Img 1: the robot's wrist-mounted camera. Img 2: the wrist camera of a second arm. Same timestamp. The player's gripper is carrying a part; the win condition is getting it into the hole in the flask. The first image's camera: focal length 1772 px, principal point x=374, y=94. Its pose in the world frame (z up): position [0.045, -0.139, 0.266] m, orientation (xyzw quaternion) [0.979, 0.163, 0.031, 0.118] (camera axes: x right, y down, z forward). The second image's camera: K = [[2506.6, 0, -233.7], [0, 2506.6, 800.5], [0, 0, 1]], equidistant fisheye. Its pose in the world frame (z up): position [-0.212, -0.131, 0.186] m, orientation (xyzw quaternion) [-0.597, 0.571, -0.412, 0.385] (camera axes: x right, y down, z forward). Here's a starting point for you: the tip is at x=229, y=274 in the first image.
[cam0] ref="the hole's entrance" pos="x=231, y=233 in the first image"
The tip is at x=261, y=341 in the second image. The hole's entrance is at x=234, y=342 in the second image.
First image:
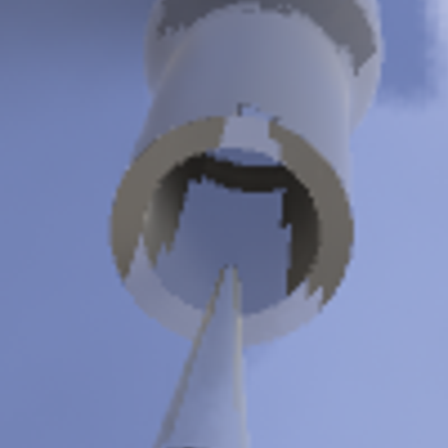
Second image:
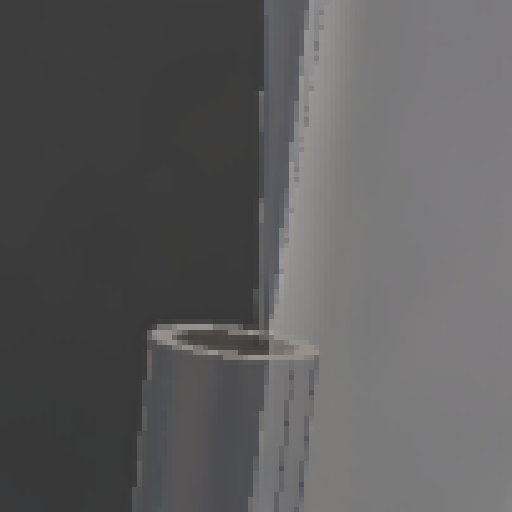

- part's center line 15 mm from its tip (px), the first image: x=217, y=350
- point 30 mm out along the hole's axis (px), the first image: x=203, y=393
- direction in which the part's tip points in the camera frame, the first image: [-0.03, -0.25, 0.97]
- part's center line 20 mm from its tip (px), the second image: x=280, y=159
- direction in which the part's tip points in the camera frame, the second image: [-0.06, 0.93, 0.36]
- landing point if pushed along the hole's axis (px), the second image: x=261, y=342
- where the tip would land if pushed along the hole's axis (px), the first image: x=229, y=274

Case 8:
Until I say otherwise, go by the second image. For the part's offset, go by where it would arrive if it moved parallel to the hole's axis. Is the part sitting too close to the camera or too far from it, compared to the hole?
Too far

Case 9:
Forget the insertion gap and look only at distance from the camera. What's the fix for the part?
Move it toward the camera.

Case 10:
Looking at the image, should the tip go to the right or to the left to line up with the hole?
left
